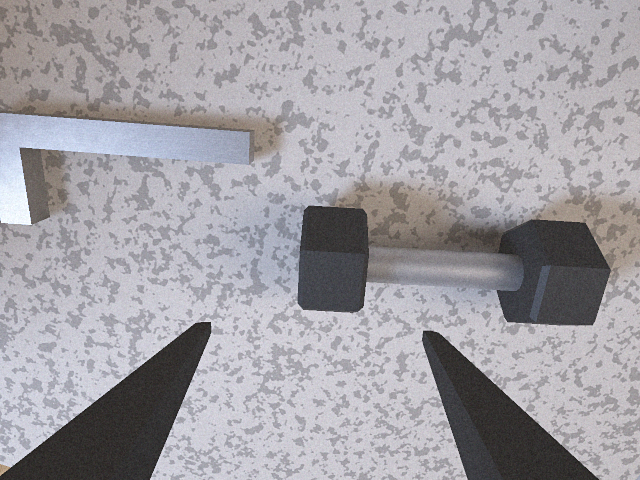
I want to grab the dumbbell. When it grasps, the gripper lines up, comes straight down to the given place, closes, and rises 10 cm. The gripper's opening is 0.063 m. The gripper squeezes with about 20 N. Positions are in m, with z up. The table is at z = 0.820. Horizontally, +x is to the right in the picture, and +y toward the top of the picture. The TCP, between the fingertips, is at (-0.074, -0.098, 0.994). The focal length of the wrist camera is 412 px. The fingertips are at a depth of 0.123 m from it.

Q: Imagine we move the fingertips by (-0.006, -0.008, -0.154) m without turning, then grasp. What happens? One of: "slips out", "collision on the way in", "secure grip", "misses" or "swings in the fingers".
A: collision on the way in

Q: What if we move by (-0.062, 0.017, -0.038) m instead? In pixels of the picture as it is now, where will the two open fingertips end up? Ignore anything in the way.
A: (68, 232) and (237, 238)

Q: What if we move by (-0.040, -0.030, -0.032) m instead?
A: (138, 350) and (296, 356)

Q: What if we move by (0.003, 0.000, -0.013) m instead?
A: (231, 306) and (423, 313)

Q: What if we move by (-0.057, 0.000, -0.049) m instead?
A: (104, 264) and (257, 269)

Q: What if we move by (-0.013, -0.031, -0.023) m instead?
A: (199, 369) and (367, 375)

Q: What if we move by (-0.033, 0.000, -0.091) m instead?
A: (193, 233) and (317, 238)

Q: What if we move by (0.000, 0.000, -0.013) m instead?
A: (221, 306) and (413, 313)
